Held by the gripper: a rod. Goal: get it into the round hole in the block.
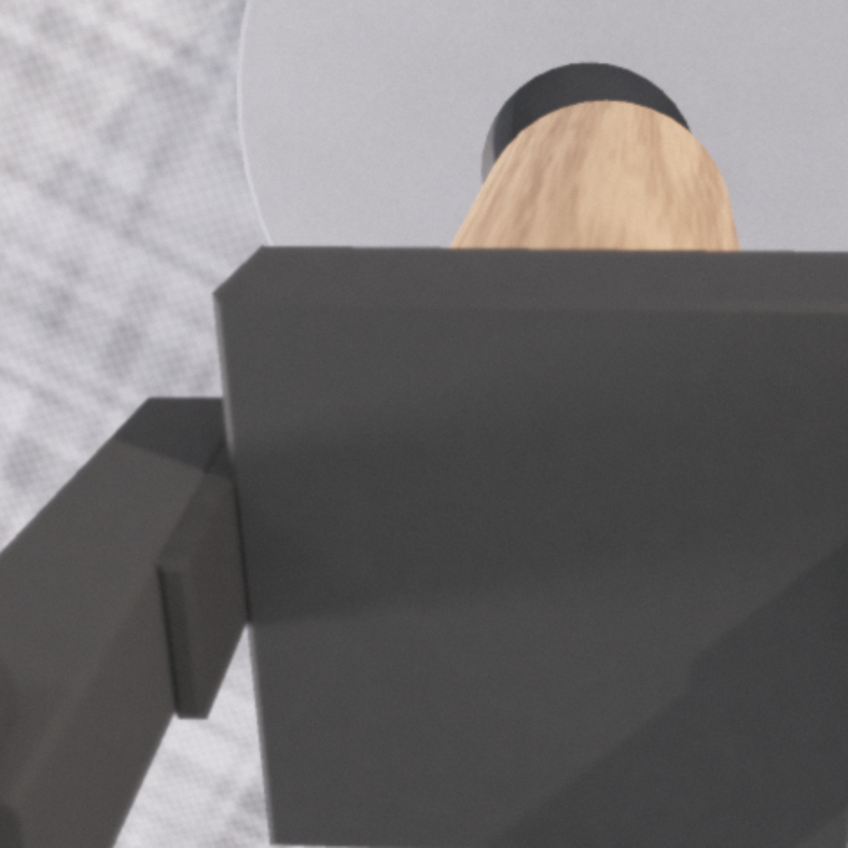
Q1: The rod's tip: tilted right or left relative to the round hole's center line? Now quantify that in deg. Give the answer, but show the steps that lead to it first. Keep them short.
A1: Tip at [604, 230]
50 mm back along its center line: [584, 372]
If it were straight, that would be at [566, 380]
The difference has a component of 18.4 px right
At about 11.93 px/mm, that's 18.4 / 11.93 = 1.5 mm
Its tail end leans asin(1.5 / 50) = 2° that way, so its tip points left
Final answer: 2° left
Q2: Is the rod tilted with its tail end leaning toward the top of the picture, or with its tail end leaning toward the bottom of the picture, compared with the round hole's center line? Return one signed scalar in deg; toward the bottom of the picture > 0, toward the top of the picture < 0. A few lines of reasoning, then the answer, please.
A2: Tip at [604, 230]
50 mm back along its center line: [584, 372]
If it were straight, that would be at [566, 380]
The difference has a component of 7.8 px toward the top of the picture
At about 11.26 px/mm, that's 7.8 / 11.26 = 0.7 mm
Its tail end leans asin(0.7 / 50) = 1° that way, so its tip points toward the bottom of the picture
Final answer: -1
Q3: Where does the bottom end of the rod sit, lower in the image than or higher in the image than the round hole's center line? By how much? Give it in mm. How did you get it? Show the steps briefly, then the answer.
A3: Tip at [604, 230], round hole at [589, 174]
Gap along the axis ≈ 32.5 mm
Pushed straight in, it lands at [619, 171]
Its miss has a component of 3.8 px toward the top of the picture
Scale that way ≈ 7.29 px/mm
Offset = 3.8 / 7.29 = 0.5 mm
Final answer: 0.5 mm higher
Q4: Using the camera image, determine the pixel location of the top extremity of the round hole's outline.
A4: [590, 62]
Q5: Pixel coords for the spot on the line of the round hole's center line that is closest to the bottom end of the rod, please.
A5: [568, 234]
